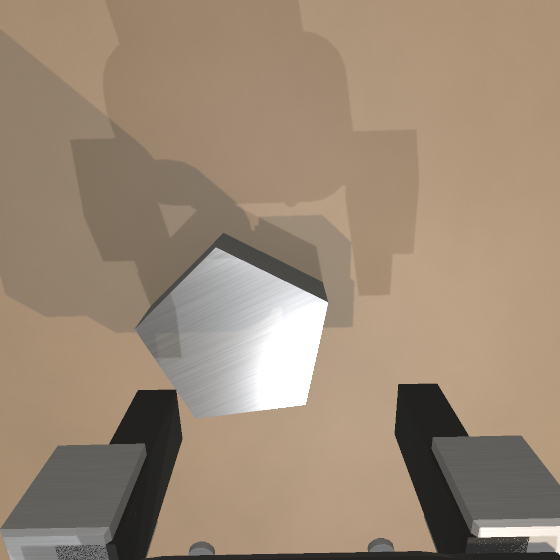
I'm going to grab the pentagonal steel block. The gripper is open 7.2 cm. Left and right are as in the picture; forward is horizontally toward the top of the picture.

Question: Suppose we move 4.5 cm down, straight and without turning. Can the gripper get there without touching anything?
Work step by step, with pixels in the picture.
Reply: Path of the gripper's tip: [287, 412] to [285, 346]
Height above the table: 4.6 cm to 0.1 cm
After 2.5 cm, a finger hits the pentagonal steel block at [191, 351].
Answer: No

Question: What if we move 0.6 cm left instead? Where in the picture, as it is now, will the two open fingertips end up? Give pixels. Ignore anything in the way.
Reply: [161, 414] and [377, 409]

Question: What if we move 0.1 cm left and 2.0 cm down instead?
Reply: [188, 381] and [379, 376]
